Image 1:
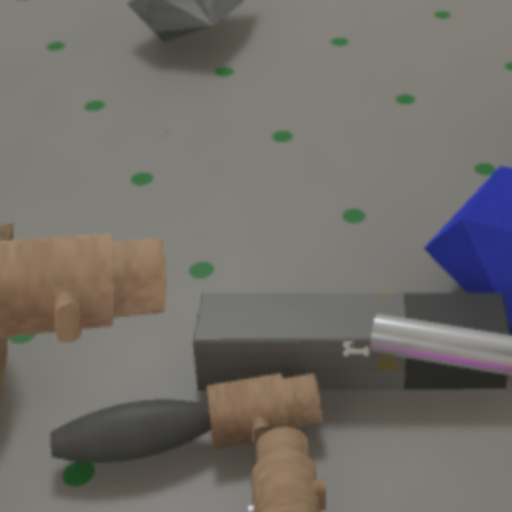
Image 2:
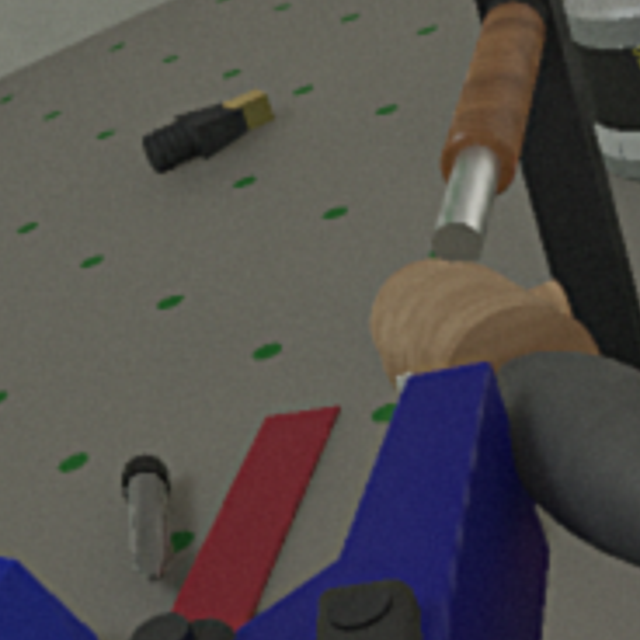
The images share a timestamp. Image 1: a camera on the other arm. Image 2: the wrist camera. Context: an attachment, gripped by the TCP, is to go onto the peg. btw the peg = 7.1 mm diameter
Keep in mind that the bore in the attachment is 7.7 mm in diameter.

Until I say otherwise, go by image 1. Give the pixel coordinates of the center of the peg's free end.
(374, 332)
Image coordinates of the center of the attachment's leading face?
(162, 275)
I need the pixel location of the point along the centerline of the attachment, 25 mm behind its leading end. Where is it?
(21, 287)
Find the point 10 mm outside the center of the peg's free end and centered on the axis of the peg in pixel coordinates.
(323, 323)
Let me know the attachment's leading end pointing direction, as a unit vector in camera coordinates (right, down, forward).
[0.95, -0.02, 0.32]
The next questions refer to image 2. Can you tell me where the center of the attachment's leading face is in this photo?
(428, 318)
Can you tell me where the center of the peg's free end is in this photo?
(457, 245)
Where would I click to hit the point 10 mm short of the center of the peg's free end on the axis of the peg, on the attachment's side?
(448, 278)
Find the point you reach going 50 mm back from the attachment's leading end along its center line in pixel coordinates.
(604, 449)
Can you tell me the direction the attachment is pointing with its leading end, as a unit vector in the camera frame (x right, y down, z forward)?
[-0.42, -0.20, 0.88]
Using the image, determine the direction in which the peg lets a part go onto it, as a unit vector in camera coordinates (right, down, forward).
[0.02, -0.45, 0.89]
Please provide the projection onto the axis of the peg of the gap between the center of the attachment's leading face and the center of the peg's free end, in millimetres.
40.2 mm
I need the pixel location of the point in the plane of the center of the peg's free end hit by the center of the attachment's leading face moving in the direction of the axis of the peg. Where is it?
(467, 176)
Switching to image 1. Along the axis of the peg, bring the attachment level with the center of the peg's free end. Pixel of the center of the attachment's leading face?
(370, 309)
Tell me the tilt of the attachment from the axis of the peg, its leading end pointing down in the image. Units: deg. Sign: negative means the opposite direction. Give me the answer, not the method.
-14
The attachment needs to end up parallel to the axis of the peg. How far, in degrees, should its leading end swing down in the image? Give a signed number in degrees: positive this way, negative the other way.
+14
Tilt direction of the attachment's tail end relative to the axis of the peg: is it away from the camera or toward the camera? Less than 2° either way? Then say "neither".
toward
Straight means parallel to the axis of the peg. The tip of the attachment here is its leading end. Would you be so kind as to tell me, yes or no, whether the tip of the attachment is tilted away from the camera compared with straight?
Yes
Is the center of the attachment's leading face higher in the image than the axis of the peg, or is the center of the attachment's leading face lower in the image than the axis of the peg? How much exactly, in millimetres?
higher, 4.0 mm
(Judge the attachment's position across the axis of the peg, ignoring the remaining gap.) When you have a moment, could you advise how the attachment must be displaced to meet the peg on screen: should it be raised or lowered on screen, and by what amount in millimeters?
Lowered, 4.0 mm
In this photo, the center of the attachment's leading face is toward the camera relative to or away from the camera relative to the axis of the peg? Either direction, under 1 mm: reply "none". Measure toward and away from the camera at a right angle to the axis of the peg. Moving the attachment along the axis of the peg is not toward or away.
toward
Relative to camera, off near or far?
Near
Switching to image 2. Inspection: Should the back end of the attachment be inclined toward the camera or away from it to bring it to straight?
The back end should be inclined 21° away from the camera.
